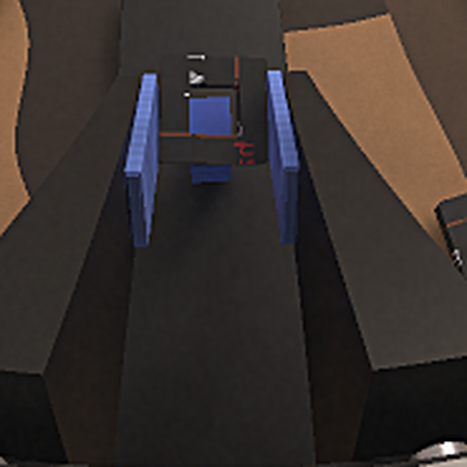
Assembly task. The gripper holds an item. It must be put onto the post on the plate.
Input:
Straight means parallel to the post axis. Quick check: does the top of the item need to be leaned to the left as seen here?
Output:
Yes.
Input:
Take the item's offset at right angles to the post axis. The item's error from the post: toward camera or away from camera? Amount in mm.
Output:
Toward camera, 1 mm.
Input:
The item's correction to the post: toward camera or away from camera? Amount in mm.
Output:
Away from camera, 1 mm.
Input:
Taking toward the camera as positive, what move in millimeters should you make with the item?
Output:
-1 mm
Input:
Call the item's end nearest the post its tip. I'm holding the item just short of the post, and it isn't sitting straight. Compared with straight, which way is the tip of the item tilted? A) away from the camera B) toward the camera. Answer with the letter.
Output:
A
